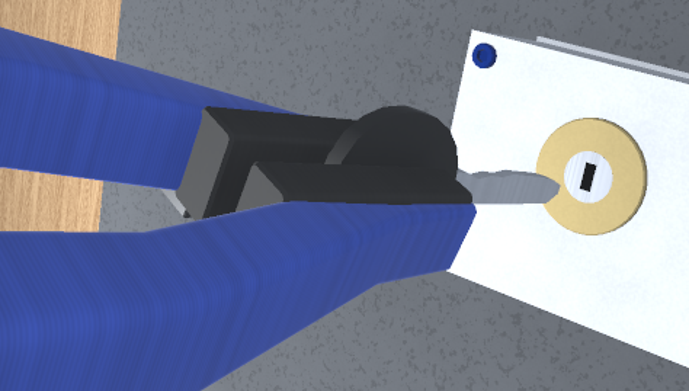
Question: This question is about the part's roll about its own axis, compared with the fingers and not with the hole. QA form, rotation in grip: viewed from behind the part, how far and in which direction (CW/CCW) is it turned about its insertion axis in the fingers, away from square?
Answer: 11° CCW
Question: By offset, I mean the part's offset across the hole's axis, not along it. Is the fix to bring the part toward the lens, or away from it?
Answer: Away from the lens, 1.2 mm.
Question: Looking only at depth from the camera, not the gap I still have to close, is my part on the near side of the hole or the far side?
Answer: It's on the near side.
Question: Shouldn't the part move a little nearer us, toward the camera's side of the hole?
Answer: No
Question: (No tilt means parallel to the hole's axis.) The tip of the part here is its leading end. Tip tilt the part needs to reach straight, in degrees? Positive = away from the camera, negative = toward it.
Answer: +11°
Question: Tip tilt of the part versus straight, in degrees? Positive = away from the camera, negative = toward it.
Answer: -11°
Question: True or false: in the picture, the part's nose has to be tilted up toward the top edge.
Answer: True
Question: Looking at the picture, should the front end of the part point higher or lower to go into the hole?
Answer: higher
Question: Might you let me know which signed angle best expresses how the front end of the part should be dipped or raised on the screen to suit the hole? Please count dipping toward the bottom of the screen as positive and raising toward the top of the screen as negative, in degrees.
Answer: -8°
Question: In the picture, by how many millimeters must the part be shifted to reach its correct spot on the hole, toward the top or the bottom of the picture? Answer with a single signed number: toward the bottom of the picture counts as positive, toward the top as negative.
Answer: -0.7 mm
